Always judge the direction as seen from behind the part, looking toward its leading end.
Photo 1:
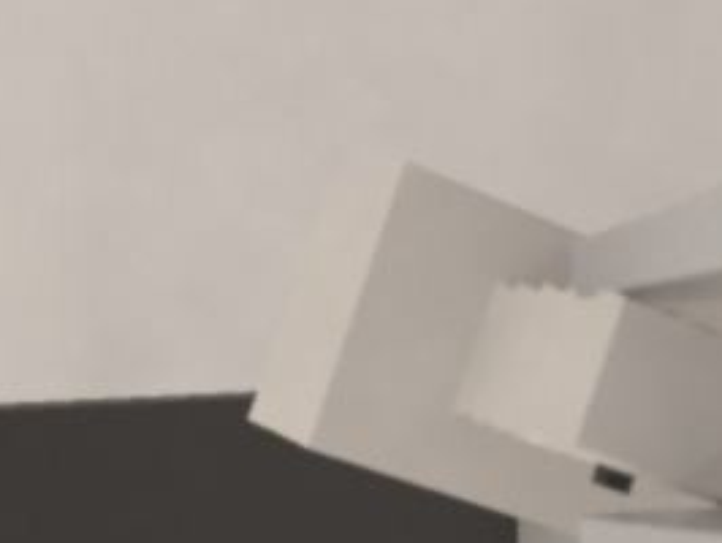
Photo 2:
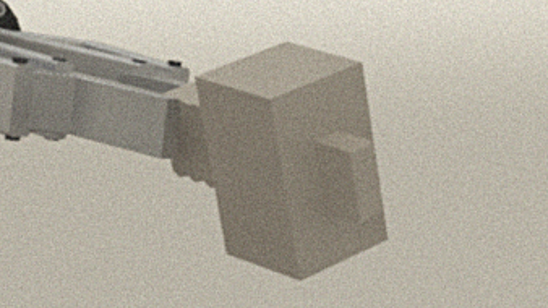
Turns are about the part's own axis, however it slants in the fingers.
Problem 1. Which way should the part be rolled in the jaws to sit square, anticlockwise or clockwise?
anticlockwise
